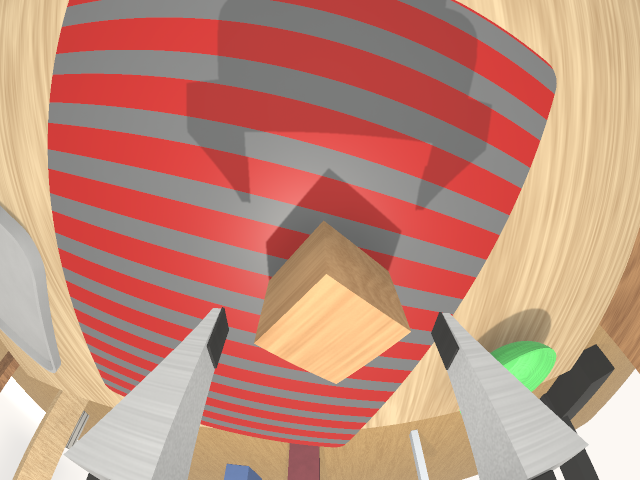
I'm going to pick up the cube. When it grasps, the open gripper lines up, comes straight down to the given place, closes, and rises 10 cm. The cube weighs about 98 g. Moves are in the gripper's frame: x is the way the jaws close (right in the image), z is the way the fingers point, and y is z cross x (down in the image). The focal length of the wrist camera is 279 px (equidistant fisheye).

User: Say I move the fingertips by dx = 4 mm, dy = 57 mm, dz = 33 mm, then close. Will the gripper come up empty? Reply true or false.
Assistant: true

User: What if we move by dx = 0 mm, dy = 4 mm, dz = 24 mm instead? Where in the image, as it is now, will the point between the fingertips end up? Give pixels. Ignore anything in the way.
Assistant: [330, 297]

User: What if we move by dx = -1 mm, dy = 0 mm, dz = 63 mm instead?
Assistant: [327, 249]
